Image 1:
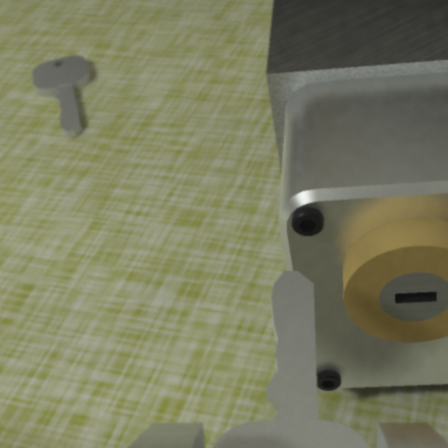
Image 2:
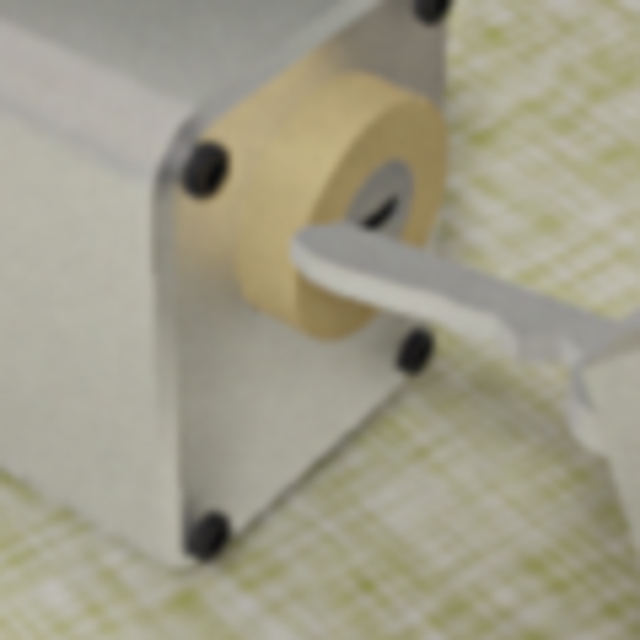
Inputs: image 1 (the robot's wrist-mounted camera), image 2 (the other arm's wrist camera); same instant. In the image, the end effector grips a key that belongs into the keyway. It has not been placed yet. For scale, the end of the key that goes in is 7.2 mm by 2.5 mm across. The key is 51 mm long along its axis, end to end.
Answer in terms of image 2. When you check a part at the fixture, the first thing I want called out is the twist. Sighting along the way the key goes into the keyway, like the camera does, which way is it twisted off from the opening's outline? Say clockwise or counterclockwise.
clockwise
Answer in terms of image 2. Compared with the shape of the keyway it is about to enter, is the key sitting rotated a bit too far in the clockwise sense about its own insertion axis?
Yes
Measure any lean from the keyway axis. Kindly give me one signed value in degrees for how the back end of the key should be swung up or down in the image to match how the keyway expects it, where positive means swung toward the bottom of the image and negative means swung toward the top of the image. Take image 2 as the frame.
+5°
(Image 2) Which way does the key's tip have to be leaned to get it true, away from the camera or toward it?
Toward
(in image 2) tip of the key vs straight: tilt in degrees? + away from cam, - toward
+2°
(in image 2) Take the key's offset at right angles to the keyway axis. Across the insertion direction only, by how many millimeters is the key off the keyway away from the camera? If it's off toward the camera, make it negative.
-24.4 mm
